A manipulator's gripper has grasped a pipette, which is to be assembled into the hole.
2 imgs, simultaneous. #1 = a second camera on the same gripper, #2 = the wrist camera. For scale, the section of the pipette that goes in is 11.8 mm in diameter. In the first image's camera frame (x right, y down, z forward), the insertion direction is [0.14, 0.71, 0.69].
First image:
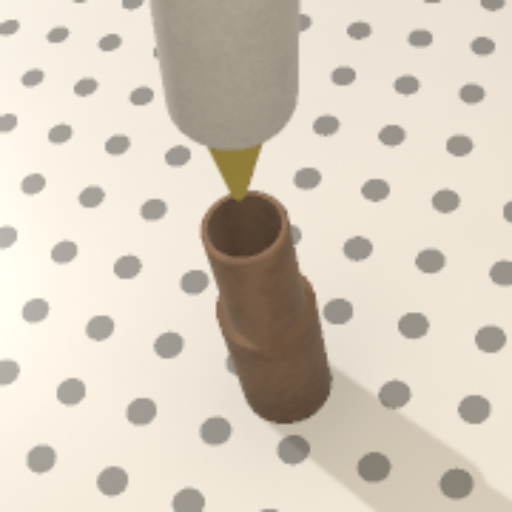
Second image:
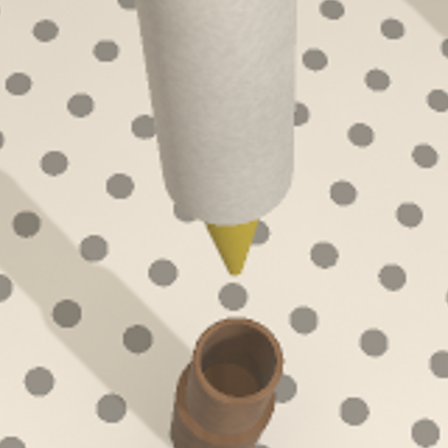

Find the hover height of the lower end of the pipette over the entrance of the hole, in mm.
21.5 mm

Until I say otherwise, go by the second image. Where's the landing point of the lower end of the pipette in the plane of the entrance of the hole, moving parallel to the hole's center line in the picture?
(224, 311)

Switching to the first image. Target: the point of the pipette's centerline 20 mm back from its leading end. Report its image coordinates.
(233, 124)

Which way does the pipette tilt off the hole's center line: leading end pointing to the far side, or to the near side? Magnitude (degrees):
Far side, 10 degrees

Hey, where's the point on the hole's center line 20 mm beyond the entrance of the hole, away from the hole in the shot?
(225, 155)

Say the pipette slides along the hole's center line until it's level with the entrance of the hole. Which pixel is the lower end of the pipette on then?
(258, 267)

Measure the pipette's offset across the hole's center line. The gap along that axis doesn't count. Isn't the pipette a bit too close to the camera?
Yes

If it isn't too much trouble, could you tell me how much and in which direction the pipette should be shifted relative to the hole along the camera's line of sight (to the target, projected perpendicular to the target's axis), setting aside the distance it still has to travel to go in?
9.2 mm away from the camera

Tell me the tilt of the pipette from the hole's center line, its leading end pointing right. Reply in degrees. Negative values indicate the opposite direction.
-5

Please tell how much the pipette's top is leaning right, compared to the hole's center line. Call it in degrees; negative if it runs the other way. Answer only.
5

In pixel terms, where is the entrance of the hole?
(244, 225)

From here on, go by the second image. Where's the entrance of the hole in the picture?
(238, 360)

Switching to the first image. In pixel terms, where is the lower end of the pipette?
(238, 193)

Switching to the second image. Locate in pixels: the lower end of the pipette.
(235, 269)

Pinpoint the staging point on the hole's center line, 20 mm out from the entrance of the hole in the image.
(249, 326)

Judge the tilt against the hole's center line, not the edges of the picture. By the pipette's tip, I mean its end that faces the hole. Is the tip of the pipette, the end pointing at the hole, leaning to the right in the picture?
Yes

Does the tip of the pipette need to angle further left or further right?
Further left
